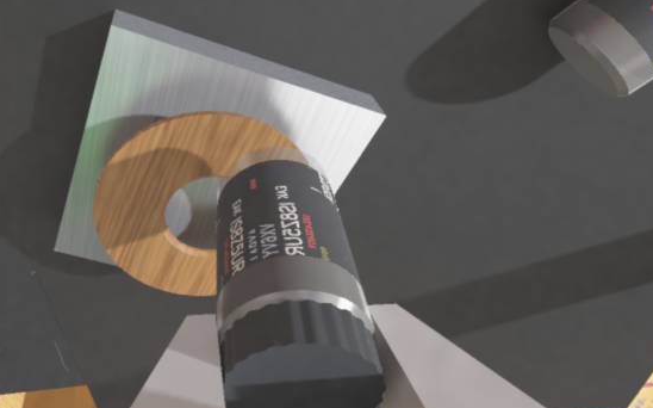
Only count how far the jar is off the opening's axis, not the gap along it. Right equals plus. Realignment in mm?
-24 mm
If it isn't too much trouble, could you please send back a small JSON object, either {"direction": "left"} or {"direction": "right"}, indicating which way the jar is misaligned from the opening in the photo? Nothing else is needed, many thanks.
{"direction": "right"}
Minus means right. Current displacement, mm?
-24 mm
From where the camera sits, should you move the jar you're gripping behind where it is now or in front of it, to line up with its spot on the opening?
Behind
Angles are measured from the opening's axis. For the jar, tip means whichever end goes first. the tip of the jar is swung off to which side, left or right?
right
